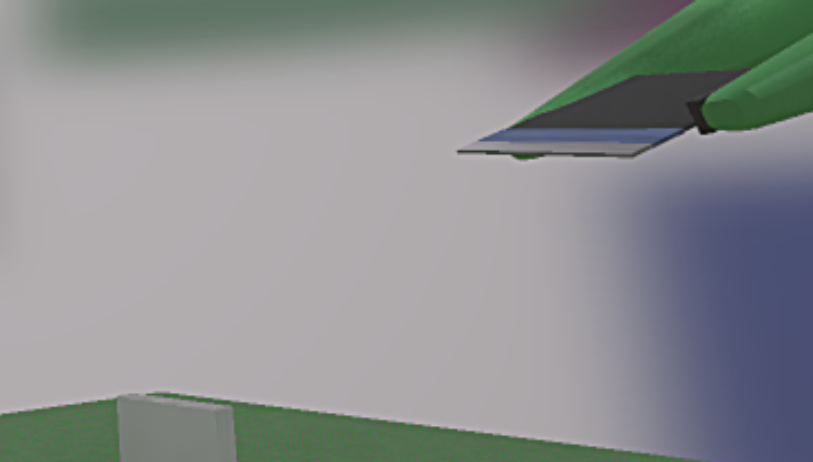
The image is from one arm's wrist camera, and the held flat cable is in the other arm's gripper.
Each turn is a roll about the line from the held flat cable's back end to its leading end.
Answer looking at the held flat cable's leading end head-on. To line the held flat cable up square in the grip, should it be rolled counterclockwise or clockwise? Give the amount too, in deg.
counterclockwise, 8°
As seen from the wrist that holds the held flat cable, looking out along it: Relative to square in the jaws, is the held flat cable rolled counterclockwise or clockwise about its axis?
counterclockwise
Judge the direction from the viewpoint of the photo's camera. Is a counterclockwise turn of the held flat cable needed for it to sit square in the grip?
yes
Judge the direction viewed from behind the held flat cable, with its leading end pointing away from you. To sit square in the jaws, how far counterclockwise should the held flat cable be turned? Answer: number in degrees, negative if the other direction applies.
-8
